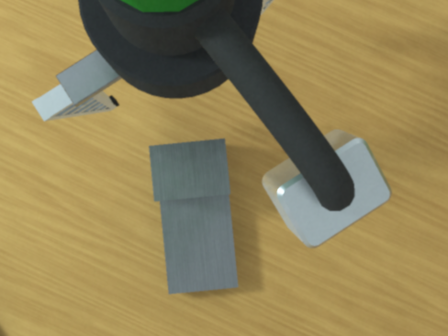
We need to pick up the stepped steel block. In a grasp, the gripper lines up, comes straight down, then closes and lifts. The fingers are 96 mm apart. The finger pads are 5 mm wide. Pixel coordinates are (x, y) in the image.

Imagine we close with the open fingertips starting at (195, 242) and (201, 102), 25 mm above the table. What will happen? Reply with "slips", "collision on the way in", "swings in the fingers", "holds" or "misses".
holds
